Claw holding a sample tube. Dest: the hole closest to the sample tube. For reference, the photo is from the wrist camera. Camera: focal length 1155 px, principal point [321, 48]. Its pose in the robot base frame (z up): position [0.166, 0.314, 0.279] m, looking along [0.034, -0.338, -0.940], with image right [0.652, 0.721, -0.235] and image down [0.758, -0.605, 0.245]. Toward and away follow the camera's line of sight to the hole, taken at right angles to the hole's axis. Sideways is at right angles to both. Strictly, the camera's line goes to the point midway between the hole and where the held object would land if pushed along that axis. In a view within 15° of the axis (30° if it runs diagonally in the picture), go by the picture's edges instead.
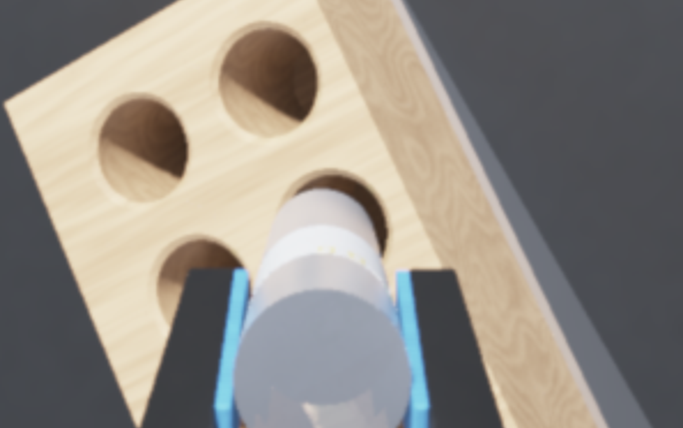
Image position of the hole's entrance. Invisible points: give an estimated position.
[332, 231]

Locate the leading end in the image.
[321, 242]

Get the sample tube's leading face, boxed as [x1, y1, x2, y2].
[274, 194, 369, 289]

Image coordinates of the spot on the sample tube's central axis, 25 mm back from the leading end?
[321, 266]

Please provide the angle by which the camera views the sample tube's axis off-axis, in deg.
10

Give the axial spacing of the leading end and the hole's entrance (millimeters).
6.6

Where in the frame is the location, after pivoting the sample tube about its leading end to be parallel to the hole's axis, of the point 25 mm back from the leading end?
[269, 263]

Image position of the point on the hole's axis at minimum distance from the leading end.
[320, 236]

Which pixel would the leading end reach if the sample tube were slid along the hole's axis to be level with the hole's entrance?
[333, 237]

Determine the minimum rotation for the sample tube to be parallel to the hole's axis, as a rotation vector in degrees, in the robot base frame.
[16, -13, 5]

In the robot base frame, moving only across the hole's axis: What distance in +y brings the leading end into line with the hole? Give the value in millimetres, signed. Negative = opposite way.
0.4

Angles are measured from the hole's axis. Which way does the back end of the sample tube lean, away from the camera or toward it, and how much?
Toward the camera, 20 degrees.

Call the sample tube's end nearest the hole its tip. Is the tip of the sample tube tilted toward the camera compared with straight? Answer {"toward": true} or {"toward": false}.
{"toward": false}

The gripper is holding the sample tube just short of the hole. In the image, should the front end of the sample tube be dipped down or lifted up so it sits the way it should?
down

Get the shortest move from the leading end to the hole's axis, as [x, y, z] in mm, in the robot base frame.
[-1.0, 0.4, -0.3]
